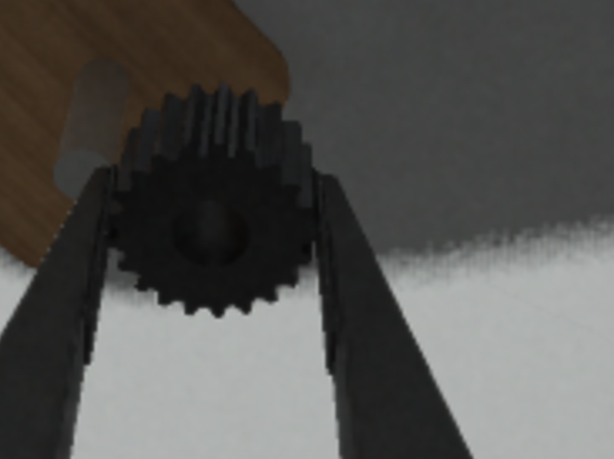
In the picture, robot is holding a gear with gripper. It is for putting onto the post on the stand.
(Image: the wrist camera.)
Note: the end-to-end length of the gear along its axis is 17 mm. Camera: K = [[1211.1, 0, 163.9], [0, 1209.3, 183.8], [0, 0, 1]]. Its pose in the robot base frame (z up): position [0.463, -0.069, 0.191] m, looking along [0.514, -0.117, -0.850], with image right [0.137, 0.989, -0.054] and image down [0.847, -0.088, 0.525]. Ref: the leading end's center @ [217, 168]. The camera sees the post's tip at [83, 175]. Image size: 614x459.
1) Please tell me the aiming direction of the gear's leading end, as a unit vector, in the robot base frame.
[0.01, 0.03, -1.00]
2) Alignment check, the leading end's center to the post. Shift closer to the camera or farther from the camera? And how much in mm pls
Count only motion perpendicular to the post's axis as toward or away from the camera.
farther, 9.4 mm
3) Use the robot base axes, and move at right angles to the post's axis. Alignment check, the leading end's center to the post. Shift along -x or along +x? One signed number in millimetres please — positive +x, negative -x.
4.2
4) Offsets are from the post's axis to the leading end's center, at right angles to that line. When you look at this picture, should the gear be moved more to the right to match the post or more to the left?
left
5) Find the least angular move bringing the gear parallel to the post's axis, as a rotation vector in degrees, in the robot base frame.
[-2, 0, 0]
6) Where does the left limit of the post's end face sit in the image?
[53, 172]
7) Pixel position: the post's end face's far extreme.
[81, 201]
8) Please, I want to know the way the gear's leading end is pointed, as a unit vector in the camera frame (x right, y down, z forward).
[0.09, -0.52, 0.85]
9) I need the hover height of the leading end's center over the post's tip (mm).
8.6 mm
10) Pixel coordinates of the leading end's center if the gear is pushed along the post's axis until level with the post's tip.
[218, 138]
